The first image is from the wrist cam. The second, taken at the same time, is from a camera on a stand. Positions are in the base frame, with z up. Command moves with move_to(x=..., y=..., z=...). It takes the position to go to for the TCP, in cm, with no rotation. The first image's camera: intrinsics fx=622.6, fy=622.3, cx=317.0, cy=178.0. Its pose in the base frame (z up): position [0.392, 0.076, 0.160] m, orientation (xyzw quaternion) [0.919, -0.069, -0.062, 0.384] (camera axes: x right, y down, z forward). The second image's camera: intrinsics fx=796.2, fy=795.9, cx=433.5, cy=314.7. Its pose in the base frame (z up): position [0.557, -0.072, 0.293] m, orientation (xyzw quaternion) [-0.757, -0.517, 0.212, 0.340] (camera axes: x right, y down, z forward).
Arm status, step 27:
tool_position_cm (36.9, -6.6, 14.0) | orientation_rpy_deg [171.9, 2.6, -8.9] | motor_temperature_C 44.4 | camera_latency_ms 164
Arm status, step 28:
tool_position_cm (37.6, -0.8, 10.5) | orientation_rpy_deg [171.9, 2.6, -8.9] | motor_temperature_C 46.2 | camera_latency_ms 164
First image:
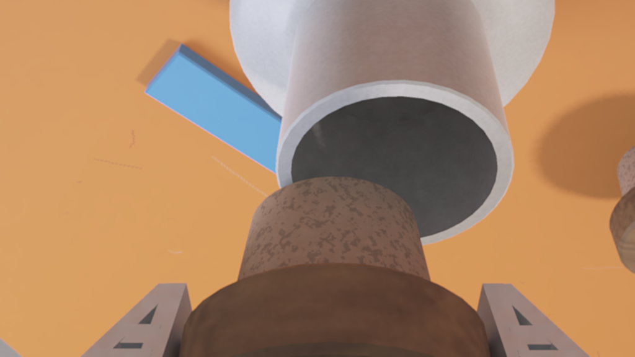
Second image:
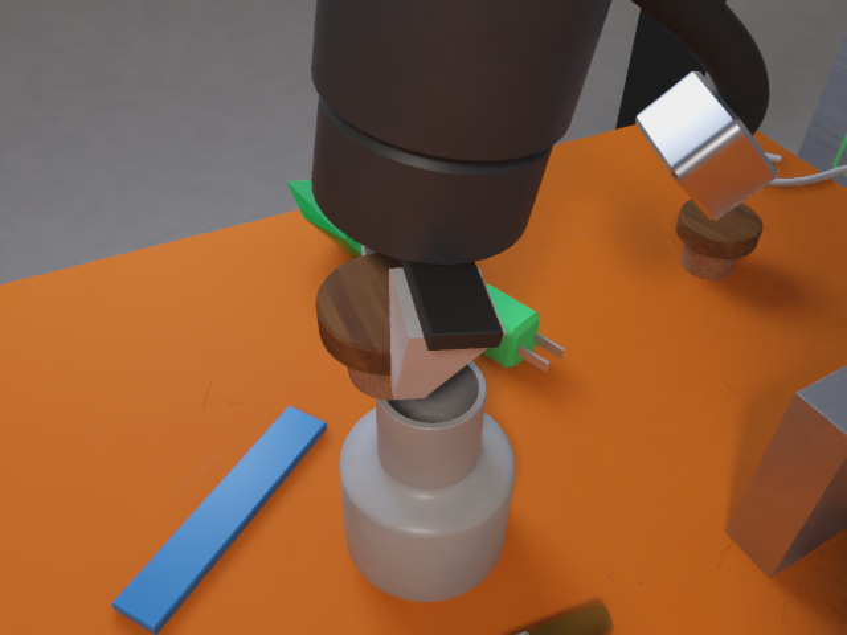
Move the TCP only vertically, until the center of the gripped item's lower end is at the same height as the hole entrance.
move_to(x=37.6, y=-0.8, z=10.3)
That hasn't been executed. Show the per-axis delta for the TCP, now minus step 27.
(0.7, 5.8, -3.5)
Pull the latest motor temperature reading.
46.2 C
